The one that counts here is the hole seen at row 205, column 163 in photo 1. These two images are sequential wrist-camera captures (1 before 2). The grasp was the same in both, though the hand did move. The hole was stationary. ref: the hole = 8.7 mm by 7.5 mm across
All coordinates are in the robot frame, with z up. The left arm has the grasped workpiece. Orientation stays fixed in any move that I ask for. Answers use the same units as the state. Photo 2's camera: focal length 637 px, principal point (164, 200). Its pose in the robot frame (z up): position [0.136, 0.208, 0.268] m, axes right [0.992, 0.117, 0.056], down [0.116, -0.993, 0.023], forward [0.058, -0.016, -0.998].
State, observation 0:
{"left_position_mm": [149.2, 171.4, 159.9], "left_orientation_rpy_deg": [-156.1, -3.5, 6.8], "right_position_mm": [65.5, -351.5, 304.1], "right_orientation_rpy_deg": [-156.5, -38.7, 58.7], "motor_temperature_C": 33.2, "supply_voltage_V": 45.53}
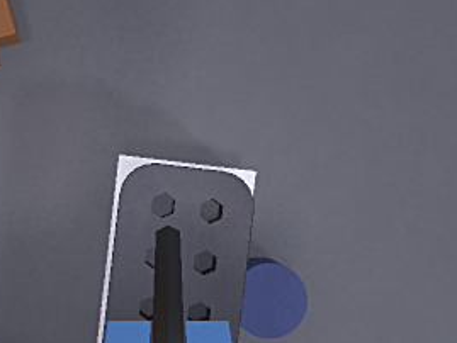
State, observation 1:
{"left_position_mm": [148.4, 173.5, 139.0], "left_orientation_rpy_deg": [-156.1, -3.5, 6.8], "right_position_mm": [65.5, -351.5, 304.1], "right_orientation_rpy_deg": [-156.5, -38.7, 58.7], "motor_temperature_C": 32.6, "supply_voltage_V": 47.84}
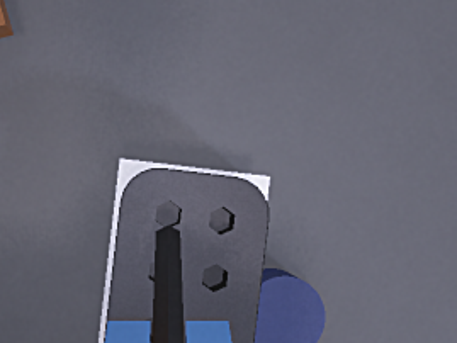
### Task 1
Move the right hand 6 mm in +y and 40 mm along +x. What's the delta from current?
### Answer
[40.0, 6.0, 0.0]

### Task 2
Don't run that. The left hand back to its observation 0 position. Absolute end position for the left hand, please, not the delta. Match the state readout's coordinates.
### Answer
[149.2, 171.4, 159.9]
